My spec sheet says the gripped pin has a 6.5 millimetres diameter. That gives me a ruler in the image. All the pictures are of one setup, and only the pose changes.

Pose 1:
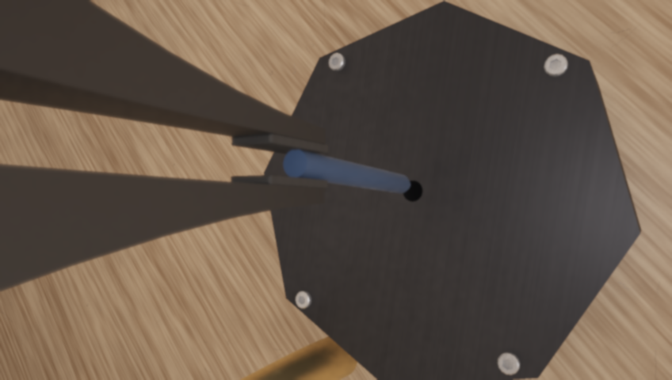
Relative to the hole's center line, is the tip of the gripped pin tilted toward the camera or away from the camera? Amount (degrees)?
away, 2°
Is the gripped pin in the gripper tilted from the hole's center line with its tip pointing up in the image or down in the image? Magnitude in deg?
down, 2°
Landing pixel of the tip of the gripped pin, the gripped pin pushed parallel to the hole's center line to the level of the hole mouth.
(418, 186)

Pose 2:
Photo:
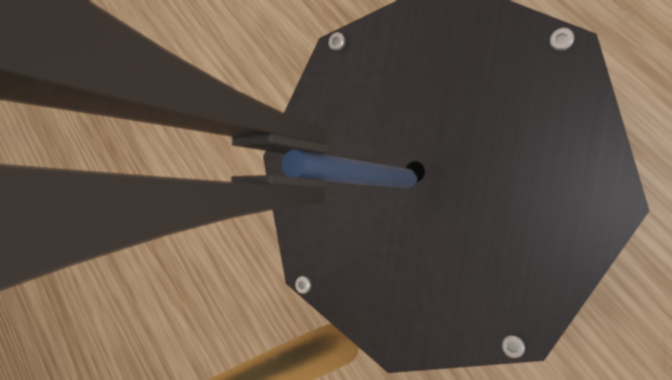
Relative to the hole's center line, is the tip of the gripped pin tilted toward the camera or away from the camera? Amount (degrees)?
0°
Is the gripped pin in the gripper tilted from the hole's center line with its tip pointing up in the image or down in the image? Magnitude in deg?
0°
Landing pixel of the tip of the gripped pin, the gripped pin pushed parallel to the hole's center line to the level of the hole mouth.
(420, 180)
